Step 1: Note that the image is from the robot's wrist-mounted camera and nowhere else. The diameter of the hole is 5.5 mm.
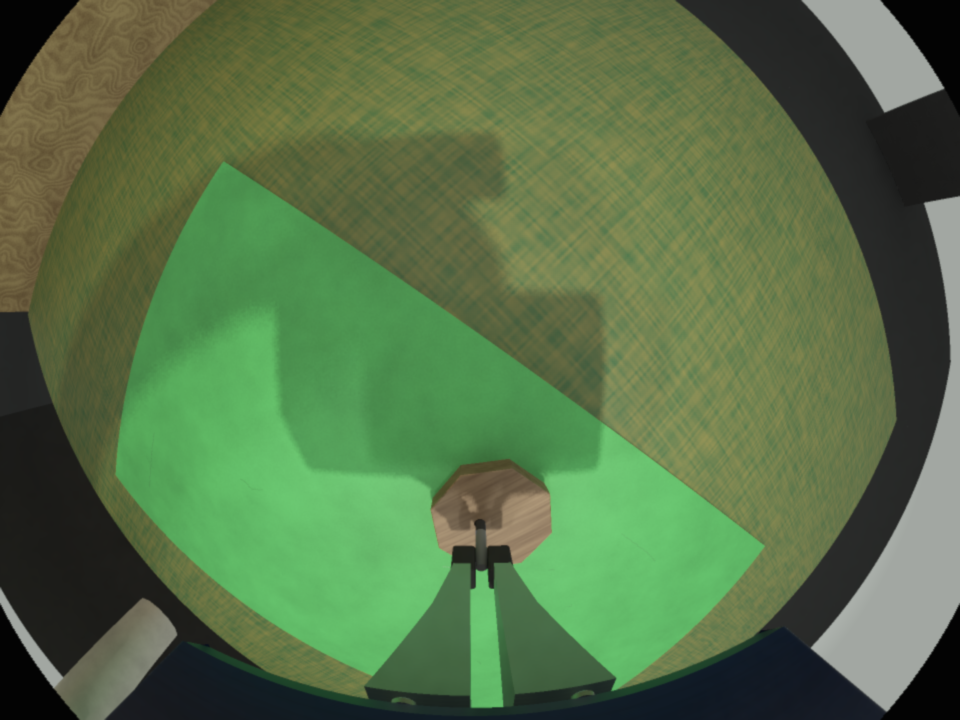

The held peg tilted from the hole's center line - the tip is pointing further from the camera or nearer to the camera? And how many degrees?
10° nearer
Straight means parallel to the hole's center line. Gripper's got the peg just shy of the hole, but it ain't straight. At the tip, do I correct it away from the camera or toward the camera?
Away
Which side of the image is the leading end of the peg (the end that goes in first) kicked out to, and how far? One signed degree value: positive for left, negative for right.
-2°
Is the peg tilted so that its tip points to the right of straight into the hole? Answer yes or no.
yes
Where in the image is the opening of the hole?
(479, 523)
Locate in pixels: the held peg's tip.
(480, 523)
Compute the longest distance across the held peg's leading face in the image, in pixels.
10
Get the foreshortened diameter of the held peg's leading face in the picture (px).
7
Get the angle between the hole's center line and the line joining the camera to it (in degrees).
34
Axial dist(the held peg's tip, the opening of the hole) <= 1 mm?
yes
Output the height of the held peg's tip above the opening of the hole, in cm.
0.1
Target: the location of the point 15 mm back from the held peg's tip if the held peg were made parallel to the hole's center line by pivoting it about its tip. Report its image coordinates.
(482, 541)
